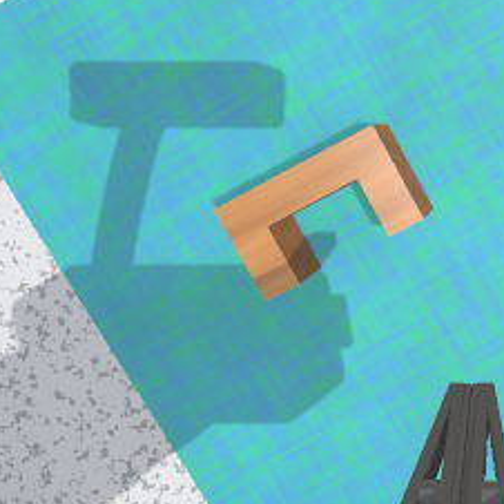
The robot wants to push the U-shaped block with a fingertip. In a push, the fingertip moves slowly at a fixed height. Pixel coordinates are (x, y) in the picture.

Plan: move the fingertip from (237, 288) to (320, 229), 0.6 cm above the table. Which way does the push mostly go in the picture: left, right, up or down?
right

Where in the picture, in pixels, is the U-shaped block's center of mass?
(324, 200)

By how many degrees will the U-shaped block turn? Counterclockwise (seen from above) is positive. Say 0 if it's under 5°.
13
